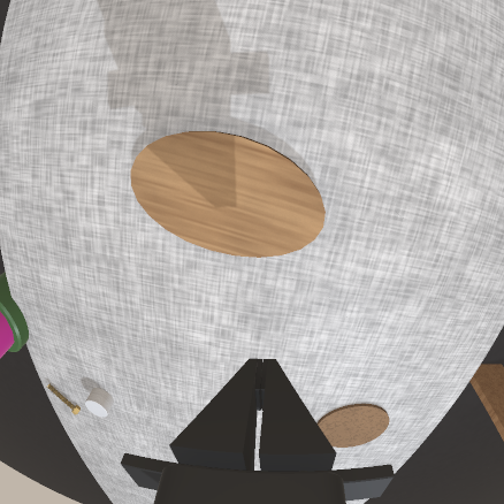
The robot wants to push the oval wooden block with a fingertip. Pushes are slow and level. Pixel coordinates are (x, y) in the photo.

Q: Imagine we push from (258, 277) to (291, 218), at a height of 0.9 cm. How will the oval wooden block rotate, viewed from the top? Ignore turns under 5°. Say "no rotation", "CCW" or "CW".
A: CCW
